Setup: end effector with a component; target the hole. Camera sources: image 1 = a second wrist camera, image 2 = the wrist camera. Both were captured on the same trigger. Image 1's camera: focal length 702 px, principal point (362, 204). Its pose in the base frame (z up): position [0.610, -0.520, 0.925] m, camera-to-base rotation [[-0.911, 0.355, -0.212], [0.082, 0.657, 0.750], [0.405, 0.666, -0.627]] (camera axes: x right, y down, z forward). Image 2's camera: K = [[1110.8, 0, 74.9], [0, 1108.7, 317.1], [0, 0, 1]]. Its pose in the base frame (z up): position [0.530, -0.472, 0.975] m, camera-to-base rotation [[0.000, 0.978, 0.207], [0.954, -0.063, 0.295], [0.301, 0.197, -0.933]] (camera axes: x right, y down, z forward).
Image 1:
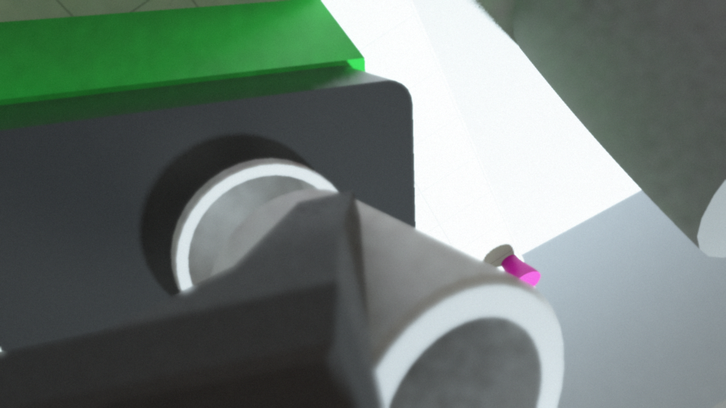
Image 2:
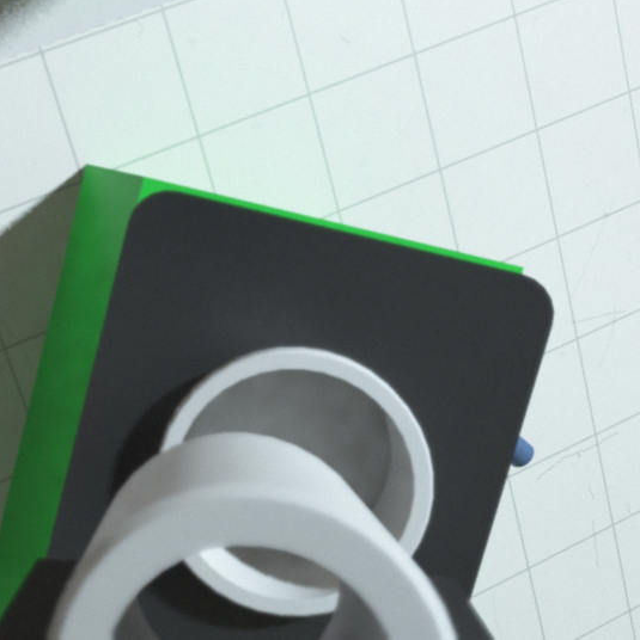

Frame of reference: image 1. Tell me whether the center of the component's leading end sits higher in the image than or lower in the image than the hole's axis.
higher
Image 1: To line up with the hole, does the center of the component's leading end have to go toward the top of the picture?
no
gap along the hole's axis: 40.1 mm
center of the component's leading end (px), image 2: (236, 575)
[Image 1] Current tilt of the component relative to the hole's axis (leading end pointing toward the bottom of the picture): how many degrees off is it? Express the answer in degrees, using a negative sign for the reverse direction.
+1.2
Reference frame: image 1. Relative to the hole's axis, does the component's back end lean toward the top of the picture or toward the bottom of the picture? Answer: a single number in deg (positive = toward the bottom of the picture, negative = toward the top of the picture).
-1.2
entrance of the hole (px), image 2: (292, 485)
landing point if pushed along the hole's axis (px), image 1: (246, 223)
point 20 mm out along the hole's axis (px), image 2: (301, 517)
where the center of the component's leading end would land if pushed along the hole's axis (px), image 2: (232, 499)
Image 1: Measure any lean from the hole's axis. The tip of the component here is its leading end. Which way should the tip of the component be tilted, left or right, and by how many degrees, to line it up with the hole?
Right, 6.0 degrees
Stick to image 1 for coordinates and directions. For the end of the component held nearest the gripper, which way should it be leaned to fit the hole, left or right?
left
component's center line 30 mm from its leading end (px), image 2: (242, 636)
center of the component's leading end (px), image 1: (304, 286)
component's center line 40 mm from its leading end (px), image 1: (425, 380)
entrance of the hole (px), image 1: (269, 253)
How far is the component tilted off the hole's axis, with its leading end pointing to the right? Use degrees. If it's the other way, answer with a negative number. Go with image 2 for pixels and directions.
-0.5
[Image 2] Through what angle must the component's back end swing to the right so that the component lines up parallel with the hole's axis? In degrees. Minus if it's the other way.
-0.5
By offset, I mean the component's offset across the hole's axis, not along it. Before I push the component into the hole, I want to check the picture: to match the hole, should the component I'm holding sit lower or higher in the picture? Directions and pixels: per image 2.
higher
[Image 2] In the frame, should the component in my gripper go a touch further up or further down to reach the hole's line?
up
